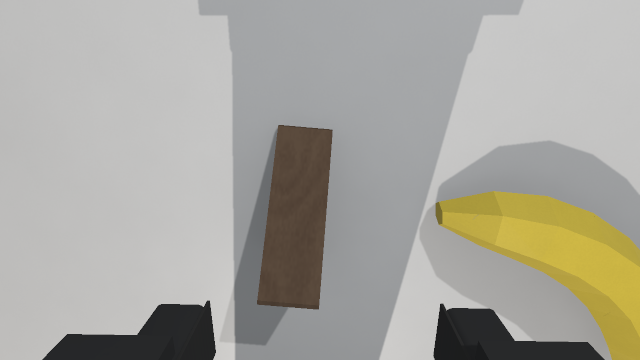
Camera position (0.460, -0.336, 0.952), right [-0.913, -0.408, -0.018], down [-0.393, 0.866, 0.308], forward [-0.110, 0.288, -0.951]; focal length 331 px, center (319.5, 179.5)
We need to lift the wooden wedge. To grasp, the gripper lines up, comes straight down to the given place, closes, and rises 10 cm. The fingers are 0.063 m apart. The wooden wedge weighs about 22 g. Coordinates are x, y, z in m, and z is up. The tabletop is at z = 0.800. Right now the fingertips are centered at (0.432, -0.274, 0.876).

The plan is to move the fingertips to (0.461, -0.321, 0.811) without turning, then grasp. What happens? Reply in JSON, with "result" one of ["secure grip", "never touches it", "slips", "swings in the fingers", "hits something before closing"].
{"result": "never touches it"}
